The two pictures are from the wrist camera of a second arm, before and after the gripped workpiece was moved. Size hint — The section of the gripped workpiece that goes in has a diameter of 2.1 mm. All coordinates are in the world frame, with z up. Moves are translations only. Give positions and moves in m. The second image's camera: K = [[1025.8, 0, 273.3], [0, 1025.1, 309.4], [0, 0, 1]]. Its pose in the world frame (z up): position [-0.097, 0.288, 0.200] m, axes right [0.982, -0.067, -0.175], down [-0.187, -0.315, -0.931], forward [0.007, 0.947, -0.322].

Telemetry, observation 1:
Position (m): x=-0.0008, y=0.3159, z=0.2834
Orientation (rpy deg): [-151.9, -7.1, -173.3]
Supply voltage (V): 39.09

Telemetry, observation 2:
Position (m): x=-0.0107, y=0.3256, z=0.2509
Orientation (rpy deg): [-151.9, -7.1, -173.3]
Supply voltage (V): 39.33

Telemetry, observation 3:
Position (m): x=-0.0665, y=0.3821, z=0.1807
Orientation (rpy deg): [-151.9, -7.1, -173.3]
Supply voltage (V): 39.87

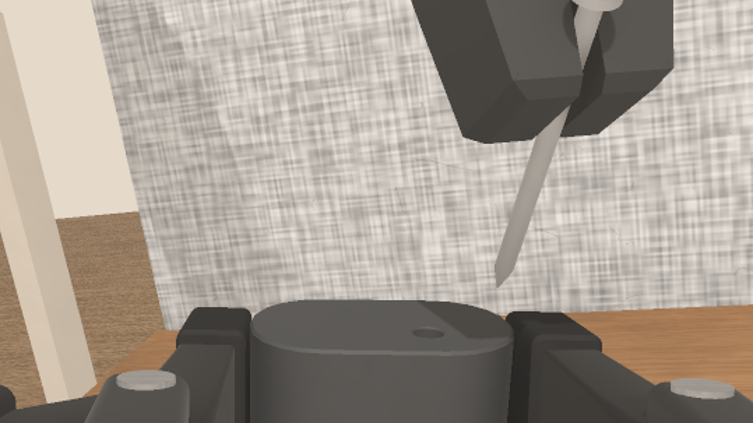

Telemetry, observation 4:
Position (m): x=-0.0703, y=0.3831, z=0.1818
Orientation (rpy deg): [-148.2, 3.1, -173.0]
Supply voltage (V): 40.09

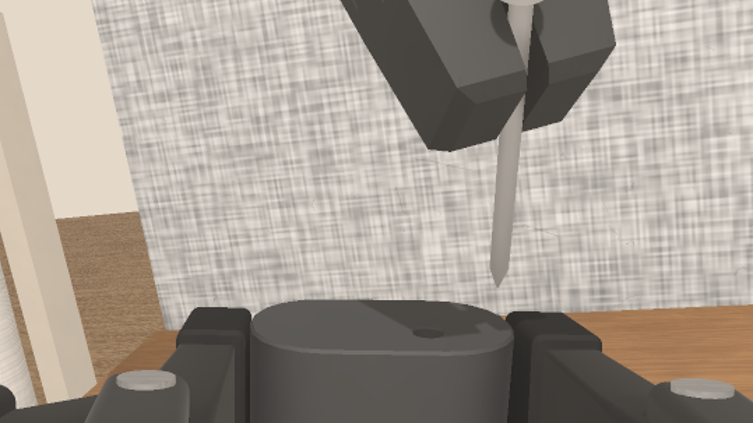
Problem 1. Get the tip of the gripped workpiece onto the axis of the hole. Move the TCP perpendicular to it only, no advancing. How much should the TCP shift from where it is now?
x=-0.0080, y=-0.0020, z=0.0015
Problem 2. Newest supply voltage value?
40.09 V
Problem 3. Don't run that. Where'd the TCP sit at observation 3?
x=-0.0665, y=0.3821, z=0.1807
